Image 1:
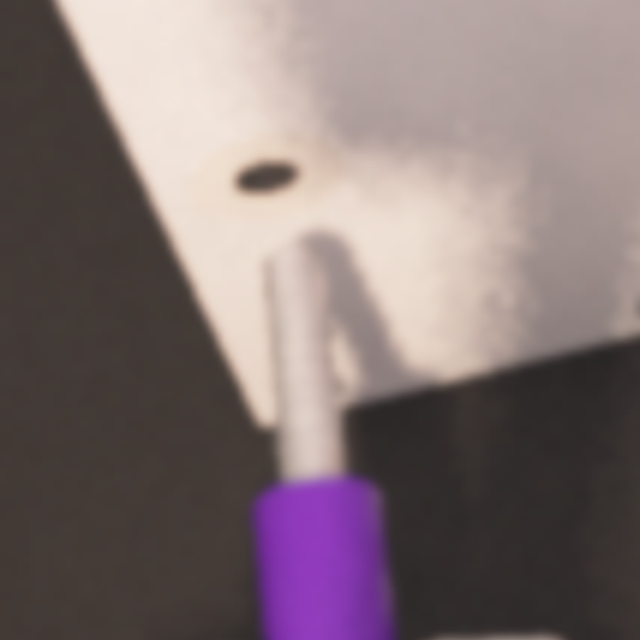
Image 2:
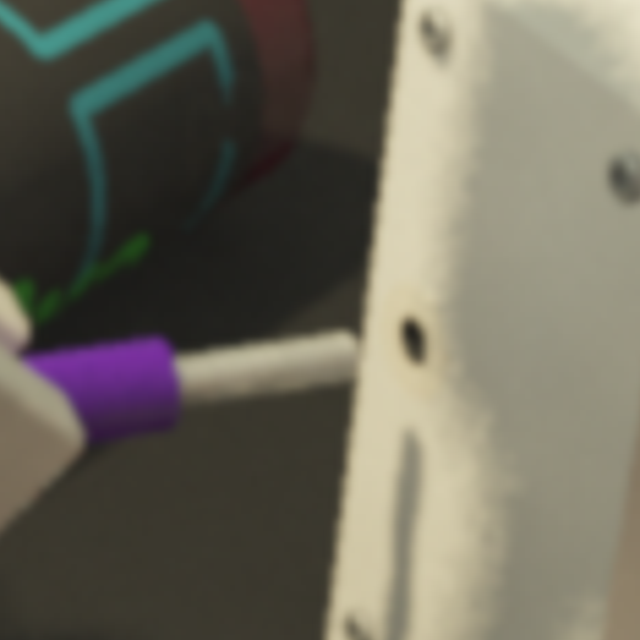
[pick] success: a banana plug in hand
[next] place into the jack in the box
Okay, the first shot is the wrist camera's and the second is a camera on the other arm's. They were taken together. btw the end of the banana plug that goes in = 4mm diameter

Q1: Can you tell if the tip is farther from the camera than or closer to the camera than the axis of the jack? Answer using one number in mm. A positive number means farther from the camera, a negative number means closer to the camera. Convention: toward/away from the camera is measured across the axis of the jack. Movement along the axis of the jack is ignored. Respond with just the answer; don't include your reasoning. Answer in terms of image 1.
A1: 0

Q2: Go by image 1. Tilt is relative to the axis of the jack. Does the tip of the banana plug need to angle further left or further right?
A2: Further left

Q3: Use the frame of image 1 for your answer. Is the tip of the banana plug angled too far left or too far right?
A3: Too far right
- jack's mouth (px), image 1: [266, 177]
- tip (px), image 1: [291, 255]
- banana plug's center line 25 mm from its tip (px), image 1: [327, 607]
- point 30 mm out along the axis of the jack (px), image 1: [350, 581]
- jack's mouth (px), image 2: [414, 340]
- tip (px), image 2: [353, 355]
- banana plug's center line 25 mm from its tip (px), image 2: [86, 396]
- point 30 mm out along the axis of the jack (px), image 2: [110, 406]
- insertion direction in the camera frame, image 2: [0.88, -0.21, 0.42]
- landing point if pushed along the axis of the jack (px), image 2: [417, 342]
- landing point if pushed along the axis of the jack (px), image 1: [274, 174]

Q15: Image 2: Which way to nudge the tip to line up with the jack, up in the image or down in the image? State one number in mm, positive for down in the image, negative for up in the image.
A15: 0

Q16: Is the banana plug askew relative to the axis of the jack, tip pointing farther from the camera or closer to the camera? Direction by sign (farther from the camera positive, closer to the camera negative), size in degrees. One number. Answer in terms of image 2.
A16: -4.0

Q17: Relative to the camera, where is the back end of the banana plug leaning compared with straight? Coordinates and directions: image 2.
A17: Away from the camera
